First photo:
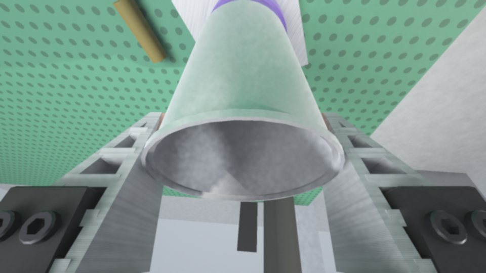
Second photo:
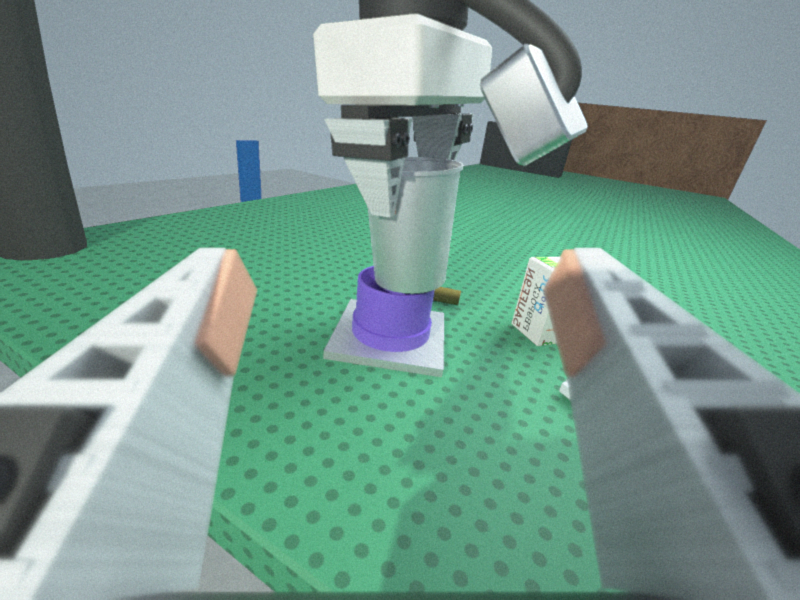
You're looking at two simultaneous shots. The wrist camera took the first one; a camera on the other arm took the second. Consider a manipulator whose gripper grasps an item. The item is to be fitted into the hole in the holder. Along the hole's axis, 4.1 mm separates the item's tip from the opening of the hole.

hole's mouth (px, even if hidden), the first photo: [243, 63]
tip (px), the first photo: [243, 50]
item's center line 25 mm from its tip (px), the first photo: [243, 79]
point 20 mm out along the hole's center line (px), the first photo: [240, 83]
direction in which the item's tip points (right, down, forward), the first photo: [0.00, -0.83, 0.56]
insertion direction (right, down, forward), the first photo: [0.07, -0.77, 0.63]
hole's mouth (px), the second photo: [396, 278]
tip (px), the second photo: [410, 277]
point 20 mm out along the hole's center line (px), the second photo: [399, 251]
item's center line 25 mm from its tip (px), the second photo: [410, 242]
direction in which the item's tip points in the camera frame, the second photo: [0.00, 0.89, 0.46]
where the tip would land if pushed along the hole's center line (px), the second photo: [409, 283]
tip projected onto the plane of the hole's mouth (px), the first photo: [243, 47]
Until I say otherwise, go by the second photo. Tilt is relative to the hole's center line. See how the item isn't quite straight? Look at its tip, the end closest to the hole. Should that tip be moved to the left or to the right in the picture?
Left
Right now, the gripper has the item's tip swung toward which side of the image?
Right
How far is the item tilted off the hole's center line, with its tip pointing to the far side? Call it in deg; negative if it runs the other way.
1
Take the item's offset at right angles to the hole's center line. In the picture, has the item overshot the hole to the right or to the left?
It has overshot to the right.
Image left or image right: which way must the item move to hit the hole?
Image left
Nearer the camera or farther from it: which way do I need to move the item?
Farther from it.
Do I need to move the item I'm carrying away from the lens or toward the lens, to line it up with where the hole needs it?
I need to move it away from the lens.
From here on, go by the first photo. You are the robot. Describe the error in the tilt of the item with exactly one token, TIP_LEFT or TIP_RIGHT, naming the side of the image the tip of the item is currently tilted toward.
TIP_LEFT
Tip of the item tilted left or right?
Left
